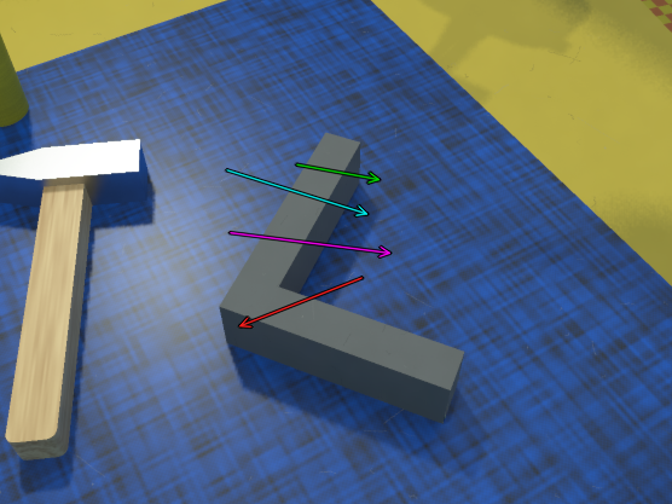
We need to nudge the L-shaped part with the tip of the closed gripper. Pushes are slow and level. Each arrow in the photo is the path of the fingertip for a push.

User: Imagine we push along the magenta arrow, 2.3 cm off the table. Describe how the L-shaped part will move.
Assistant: It slides, and turns clockwise by about 40° (seen from above).
